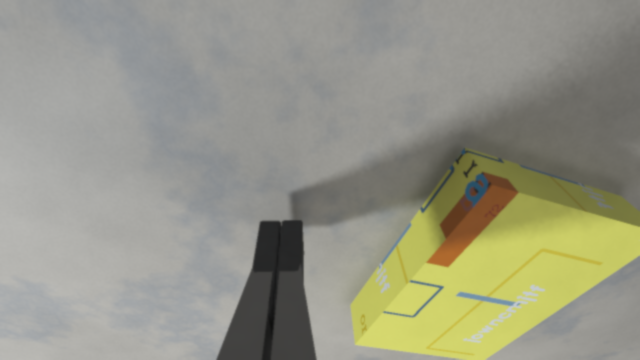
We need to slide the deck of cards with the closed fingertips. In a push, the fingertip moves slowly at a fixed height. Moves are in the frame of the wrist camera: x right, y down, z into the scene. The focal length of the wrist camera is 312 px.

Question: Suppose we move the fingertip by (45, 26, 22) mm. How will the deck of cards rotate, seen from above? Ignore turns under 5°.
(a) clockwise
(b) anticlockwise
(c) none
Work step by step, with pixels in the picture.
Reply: The push goes from (283, 237) to (406, 294).
In the picture, it goes mostly right.
The center of mass is at (475, 277).
The push's line passes below the center of mass.
Pushing right, below the center of mass, turns it counterclockwise.
Answer: b
